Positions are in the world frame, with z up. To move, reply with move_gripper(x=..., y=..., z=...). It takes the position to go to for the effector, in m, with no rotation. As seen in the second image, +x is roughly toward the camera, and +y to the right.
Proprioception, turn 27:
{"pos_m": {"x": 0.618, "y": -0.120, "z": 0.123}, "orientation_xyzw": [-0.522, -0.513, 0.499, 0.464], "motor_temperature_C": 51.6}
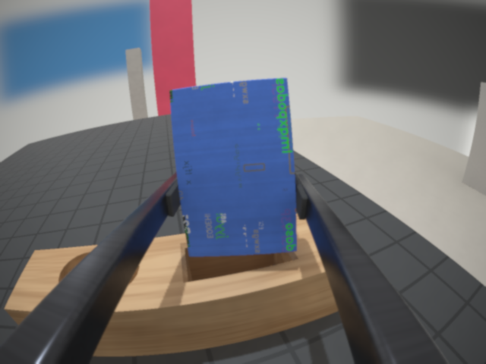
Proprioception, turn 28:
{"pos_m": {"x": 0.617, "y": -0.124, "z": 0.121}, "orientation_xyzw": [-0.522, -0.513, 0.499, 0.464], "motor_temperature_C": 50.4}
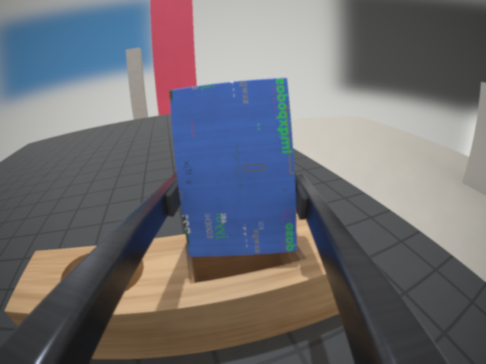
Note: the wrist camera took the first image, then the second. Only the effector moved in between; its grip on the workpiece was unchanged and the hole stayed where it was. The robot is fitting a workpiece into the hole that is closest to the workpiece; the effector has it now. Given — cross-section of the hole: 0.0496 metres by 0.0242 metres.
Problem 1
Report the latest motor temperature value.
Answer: 50.4 C

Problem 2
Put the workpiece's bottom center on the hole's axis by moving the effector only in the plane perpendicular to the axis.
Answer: move_gripper(x=0.617, y=-0.124, z=0.121)

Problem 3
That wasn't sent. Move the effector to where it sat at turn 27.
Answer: move_gripper(x=0.618, y=-0.120, z=0.123)

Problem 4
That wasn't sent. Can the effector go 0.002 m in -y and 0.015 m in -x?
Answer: move_gripper(x=0.602, y=-0.126, z=0.121)
